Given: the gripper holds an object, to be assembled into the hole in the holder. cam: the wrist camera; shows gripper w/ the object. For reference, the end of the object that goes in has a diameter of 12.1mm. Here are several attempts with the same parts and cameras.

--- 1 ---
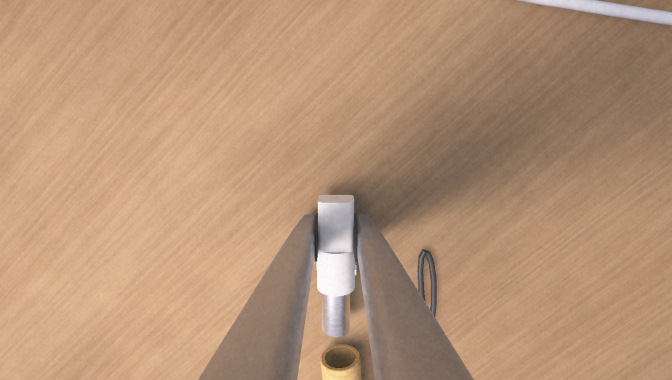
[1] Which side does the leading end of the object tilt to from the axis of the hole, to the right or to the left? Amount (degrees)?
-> Left, 4°
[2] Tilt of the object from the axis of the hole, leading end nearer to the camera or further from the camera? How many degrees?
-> 0°
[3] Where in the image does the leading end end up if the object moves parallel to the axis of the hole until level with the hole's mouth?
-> (338, 356)

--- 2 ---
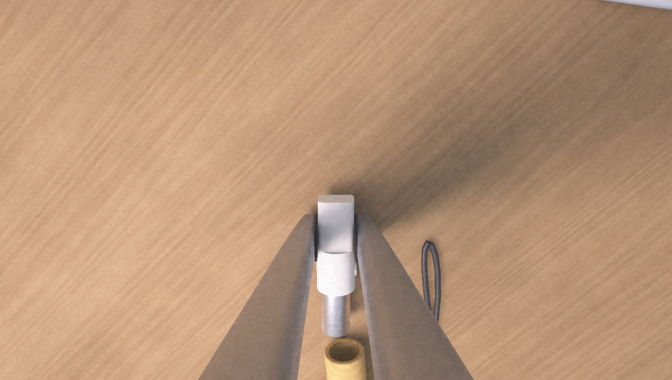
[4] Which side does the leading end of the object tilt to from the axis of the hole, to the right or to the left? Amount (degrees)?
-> Left, 5°
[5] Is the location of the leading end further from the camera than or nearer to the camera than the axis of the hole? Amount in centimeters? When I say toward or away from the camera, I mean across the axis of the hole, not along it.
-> Further, 0.07 cm
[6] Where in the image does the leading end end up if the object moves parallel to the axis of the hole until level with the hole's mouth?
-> (338, 350)

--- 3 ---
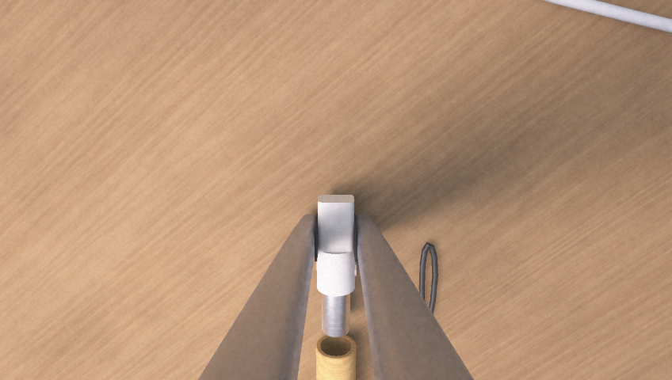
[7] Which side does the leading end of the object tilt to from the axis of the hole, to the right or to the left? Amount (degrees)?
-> 0°
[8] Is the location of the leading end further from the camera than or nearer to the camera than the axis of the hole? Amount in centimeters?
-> 0.00 cm
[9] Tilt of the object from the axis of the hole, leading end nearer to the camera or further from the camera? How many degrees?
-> 0°
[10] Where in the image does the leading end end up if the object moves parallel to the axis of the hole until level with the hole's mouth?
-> (336, 345)
